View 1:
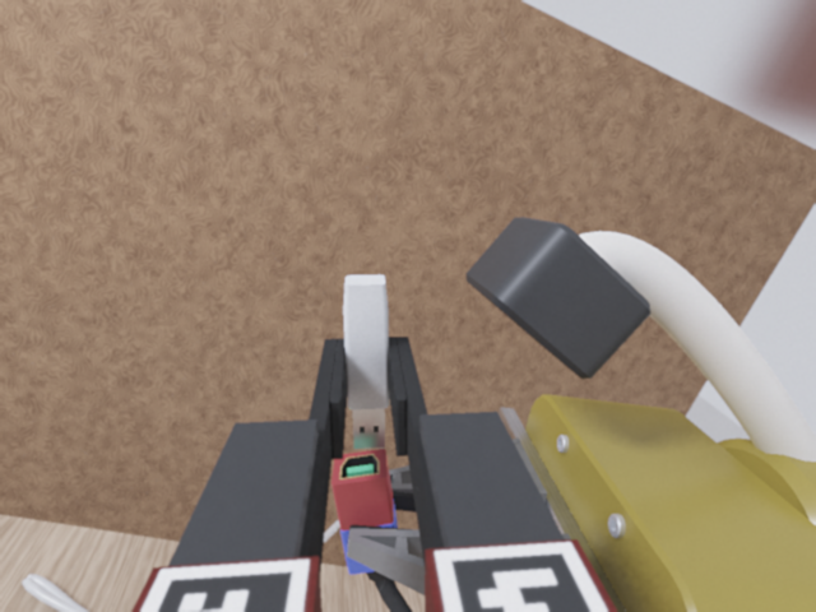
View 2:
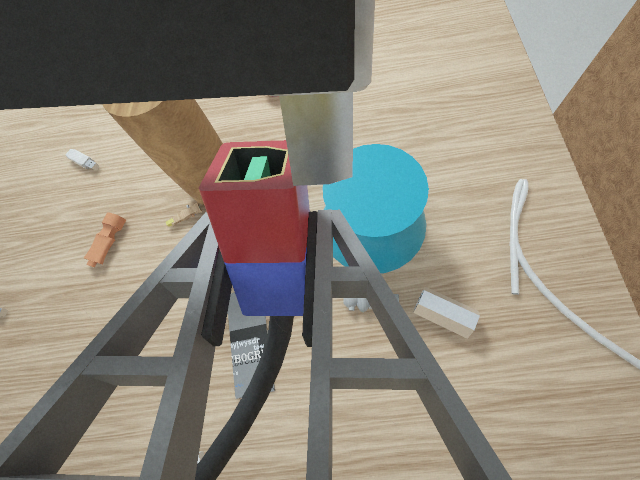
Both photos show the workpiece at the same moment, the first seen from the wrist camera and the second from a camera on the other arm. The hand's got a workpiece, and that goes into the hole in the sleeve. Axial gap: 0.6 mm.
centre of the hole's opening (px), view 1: [359, 466]
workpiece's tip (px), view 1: [369, 441]
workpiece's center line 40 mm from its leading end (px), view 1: [365, 294]
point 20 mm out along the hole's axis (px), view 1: [347, 392]
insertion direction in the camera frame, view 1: [0.12, 0.95, 0.29]
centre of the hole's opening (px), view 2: [254, 162]
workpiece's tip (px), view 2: [323, 166]
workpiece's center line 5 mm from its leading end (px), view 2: [321, 131]
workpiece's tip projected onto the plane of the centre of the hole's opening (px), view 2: [323, 170]
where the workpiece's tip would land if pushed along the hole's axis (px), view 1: [369, 443]
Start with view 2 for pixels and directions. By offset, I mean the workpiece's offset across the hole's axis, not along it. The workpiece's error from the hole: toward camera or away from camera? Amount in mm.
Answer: Toward camera, 4 mm.
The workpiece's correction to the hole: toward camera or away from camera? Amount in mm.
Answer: Away from camera, 4 mm.
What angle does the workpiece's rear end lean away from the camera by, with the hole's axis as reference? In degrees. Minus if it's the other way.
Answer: -7
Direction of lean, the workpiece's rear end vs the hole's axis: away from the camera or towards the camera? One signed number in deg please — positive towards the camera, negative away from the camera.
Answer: 7
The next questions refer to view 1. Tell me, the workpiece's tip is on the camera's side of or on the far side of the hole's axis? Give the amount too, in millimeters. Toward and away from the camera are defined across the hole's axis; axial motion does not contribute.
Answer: far side, 9 mm
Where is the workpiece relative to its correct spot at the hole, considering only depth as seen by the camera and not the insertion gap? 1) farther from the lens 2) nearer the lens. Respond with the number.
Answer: 1
